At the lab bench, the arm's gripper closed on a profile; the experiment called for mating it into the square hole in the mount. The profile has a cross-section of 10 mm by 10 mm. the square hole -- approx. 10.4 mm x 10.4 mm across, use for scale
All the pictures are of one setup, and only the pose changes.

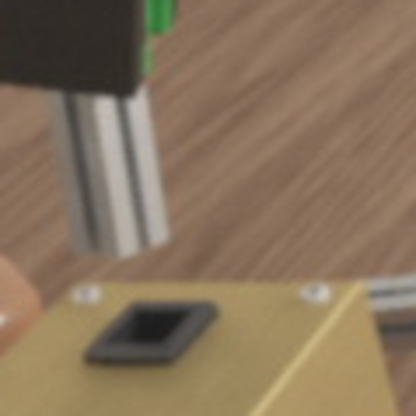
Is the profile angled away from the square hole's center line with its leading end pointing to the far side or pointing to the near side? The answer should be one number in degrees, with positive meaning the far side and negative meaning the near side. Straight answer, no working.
-8.1
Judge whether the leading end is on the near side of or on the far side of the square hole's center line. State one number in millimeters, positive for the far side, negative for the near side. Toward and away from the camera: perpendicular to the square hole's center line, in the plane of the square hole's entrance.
6
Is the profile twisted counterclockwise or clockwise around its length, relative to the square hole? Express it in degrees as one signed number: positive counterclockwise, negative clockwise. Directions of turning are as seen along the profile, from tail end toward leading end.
-11.9
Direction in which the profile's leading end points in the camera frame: [0.11, 0.93, 0.36]
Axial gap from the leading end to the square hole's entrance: 11 mm

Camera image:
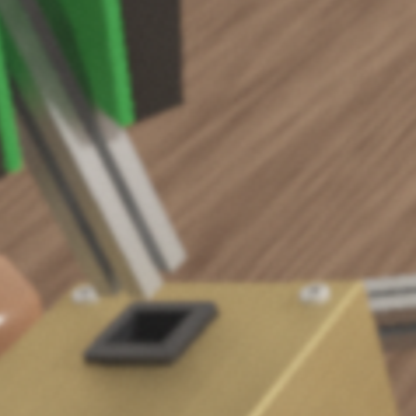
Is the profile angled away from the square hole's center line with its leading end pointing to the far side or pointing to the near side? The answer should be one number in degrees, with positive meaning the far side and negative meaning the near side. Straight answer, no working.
5.0
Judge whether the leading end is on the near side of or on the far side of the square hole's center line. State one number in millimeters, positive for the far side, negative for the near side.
-1
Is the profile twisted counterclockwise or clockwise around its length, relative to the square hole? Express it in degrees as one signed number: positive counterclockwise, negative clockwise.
-8.1
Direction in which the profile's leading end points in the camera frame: [0.33, 0.74, 0.58]
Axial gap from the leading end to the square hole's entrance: 8 mm

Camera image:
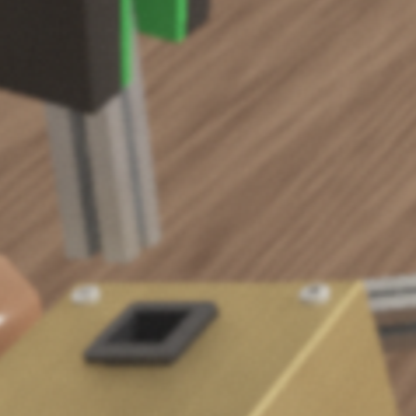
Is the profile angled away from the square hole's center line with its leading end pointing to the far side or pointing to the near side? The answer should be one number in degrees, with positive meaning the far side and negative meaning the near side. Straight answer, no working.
-2.2
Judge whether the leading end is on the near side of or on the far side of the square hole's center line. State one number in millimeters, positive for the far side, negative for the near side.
2
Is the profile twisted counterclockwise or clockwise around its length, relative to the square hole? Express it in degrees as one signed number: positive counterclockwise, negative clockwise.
1.5
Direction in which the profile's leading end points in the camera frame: [0.06, 0.89, 0.44]
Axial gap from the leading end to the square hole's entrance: 13 mm

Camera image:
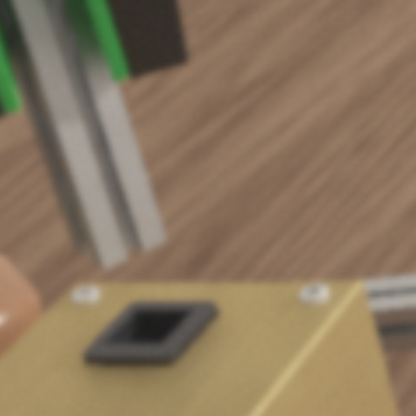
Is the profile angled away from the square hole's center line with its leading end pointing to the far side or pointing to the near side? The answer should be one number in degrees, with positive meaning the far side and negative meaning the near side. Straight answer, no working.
0.0
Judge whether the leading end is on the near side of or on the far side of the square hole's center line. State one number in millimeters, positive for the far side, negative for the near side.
-4
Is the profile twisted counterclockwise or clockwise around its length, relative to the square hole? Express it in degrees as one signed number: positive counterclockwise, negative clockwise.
-32.5
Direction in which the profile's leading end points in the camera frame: [0.23, 0.83, 0.50]
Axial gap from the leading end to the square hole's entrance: 15 mm

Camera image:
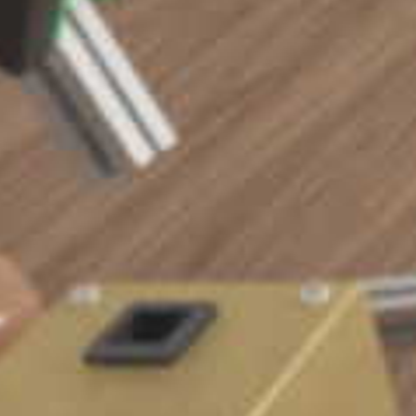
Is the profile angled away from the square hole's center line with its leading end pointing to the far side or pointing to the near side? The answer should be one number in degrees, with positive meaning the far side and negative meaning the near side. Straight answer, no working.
-18.6
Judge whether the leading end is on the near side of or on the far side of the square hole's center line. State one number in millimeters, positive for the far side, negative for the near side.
-1
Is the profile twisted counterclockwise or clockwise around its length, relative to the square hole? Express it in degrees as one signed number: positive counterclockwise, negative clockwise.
0.0
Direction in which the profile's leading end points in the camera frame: [0.53, 0.82, 0.22]
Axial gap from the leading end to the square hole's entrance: 25 mm

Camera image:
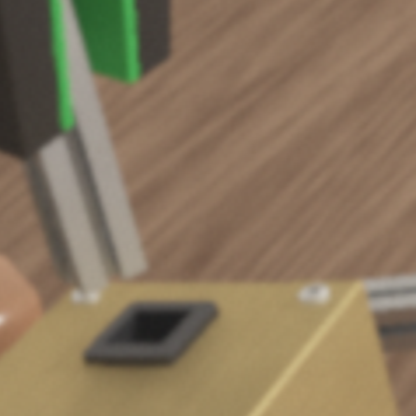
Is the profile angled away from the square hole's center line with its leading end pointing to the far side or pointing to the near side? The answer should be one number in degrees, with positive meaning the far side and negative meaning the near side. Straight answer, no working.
1.2
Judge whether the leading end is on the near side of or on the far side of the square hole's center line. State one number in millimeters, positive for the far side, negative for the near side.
0
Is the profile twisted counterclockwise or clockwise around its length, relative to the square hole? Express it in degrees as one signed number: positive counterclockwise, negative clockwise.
-33.0
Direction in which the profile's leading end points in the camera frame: [0.19, 0.83, 0.52]
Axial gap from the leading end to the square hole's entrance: 11 mm

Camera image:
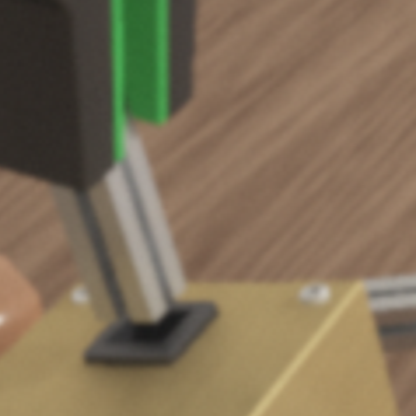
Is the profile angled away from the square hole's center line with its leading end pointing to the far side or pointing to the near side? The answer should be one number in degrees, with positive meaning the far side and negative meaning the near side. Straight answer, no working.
0.0
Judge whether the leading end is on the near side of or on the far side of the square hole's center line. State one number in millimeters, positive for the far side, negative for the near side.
0
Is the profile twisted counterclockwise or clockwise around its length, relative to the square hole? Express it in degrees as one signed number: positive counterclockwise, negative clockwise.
0.0
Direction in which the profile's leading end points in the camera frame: [0.23, 0.83, 0.50]
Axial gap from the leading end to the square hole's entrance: 4 mm

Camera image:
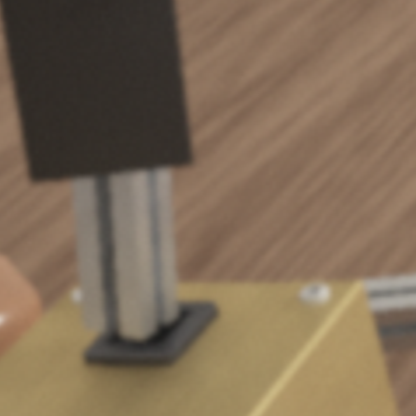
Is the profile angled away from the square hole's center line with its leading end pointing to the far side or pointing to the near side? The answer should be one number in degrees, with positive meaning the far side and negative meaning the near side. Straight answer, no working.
-3.7
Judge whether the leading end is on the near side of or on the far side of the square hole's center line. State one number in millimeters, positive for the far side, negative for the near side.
-1
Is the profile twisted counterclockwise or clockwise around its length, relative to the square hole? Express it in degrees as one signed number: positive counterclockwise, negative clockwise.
0.1
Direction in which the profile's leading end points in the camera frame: [0.01, 0.91, 0.41]
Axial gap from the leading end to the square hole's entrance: 2 mm
